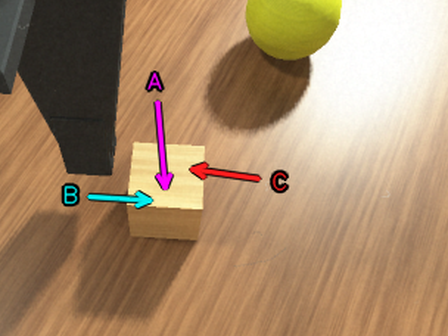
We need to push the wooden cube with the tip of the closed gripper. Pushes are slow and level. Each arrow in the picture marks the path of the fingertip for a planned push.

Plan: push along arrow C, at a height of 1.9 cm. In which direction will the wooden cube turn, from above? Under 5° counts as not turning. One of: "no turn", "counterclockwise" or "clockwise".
counterclockwise
